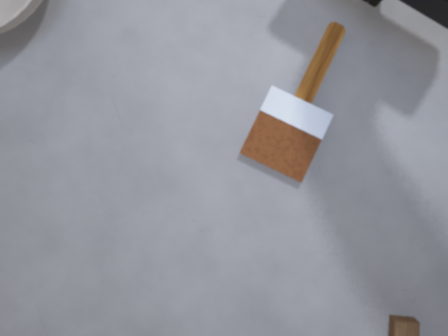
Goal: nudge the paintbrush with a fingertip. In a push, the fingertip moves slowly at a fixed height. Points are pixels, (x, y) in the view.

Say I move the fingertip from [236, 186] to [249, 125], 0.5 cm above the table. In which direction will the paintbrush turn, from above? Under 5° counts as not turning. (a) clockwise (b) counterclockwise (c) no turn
a
